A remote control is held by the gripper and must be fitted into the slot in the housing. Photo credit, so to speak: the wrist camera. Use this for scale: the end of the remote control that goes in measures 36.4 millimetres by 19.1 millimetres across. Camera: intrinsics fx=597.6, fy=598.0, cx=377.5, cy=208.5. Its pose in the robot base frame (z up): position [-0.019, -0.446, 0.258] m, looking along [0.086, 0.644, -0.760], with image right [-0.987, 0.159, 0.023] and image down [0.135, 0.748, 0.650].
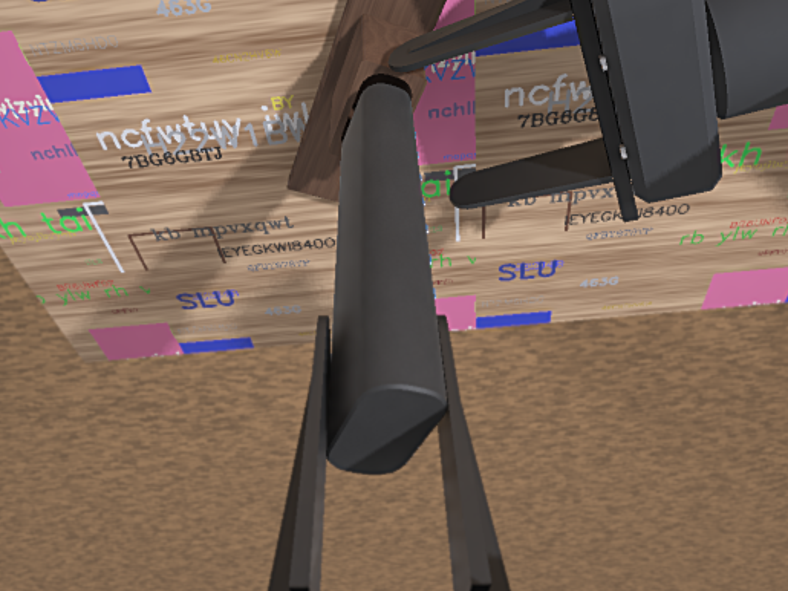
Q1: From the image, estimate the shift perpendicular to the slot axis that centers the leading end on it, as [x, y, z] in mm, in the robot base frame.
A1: [-0.1, 0.4, 0.0]
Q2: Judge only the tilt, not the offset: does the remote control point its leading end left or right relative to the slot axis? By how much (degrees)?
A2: 0°
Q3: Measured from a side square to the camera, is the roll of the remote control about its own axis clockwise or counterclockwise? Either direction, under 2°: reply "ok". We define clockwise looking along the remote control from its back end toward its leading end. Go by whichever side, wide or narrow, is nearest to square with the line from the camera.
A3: Clockwise
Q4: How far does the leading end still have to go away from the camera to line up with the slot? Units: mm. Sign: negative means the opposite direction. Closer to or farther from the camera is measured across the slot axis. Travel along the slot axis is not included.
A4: 0
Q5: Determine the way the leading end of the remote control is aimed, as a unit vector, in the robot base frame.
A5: [0.00, 0.01, -1.00]
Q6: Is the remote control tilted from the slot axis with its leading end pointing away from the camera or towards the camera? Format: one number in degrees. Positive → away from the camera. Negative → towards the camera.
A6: 1
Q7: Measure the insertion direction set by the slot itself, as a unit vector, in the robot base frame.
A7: [0.00, 0.00, -1.00]
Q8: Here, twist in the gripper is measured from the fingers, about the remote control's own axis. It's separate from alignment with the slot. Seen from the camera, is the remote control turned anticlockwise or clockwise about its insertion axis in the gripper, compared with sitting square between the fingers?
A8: Clockwise
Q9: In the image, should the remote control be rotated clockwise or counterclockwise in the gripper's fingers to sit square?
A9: counterclockwise
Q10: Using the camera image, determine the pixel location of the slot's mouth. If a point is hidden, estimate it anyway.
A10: (375, 118)
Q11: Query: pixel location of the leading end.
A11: (375, 126)
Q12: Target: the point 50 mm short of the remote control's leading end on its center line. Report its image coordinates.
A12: (378, 214)
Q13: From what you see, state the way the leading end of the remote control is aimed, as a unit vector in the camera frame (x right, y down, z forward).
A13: [-0.02, -0.64, 0.77]
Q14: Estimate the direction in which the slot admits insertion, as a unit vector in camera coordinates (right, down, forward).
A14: [-0.02, -0.65, 0.76]
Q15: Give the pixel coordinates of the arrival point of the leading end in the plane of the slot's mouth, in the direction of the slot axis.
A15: (375, 117)
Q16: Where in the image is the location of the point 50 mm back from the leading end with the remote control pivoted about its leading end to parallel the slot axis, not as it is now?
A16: (378, 215)
